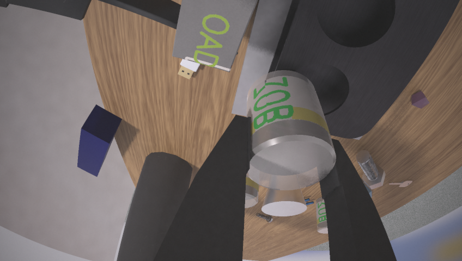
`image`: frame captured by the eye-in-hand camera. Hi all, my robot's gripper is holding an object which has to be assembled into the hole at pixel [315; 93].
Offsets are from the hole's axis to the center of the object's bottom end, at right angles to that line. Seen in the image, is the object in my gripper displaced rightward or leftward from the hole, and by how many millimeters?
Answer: Leftward, 26.2 mm

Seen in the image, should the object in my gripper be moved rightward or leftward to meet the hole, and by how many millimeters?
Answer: Rightward, 26.2 mm

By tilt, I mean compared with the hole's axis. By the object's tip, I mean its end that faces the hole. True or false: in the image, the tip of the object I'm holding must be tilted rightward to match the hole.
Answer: True

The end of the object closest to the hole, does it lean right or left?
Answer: It leans left.

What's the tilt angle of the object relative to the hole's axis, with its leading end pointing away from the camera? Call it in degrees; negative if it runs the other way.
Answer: 3
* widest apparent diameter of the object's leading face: 63 px
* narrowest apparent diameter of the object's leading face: 50 px
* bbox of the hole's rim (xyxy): [281, 63, 349, 117]
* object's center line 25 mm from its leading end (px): [285, 122]
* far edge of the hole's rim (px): [318, 117]
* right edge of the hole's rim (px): [349, 88]
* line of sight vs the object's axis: 38 degrees
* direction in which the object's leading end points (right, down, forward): [0.08, -0.72, 0.69]
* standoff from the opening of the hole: 5.7 mm
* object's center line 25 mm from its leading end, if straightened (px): [283, 124]
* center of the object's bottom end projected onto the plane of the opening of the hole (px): [281, 93]
